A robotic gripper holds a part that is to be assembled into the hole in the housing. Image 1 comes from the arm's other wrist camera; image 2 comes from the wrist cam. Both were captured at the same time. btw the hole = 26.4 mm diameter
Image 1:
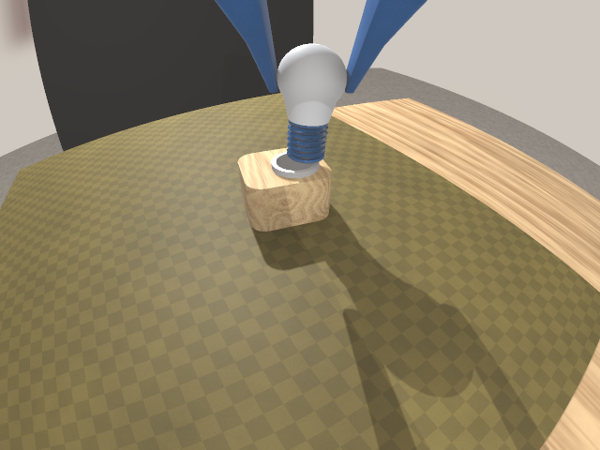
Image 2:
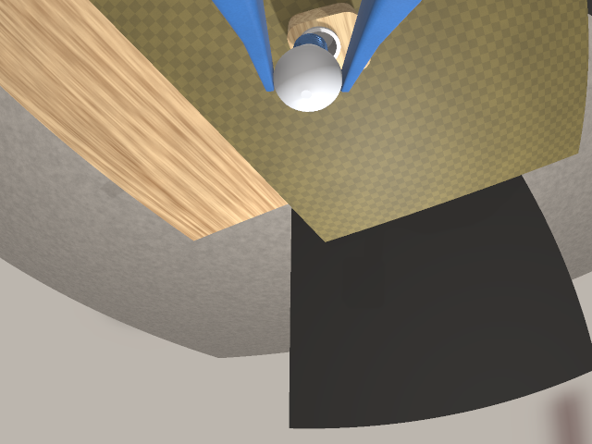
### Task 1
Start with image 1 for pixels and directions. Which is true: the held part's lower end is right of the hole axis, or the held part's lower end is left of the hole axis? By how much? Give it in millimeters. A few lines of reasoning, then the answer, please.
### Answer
Leading end at [305, 155], hole at [295, 161]
Gap along the axis ≈ 4.9 mm
Pushed straight in, it lands at [305, 161]
Its miss has a component of 10.2 px right
Scale that way ≈ 1.48 px/mm
Offset = 10.2 / 1.48 = 6.9 mm
=> 6.9 mm right

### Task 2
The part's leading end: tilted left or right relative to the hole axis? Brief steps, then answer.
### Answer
Leading end at [305, 155]
50 mm back along its center line: [311, 82]
If it were straight, that would be at [306, 82]
The difference has a component of 5.5 px right
At about 1.68 px/mm, that's 5.5 / 1.68 = 3.3 mm
Its back end leans asin(3.3 / 50) = 4° that way, so its leading end points left
=> left
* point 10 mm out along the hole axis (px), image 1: [295, 147]
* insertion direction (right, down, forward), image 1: [0.00, 0.78, 0.63]
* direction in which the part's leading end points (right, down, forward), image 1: [-0.06, 0.78, 0.63]
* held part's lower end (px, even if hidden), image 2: [310, 48]
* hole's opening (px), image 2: [319, 47]
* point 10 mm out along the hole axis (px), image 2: [320, 51]
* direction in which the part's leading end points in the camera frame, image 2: [0.07, -0.80, 0.60]
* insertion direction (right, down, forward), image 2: [0.00, -0.80, 0.60]
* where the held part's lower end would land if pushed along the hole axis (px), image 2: [310, 45]

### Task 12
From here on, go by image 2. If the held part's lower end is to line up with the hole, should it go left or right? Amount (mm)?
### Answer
6.7 mm right

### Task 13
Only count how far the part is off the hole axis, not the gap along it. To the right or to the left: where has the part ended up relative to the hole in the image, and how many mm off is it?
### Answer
To the left, 6.7 mm
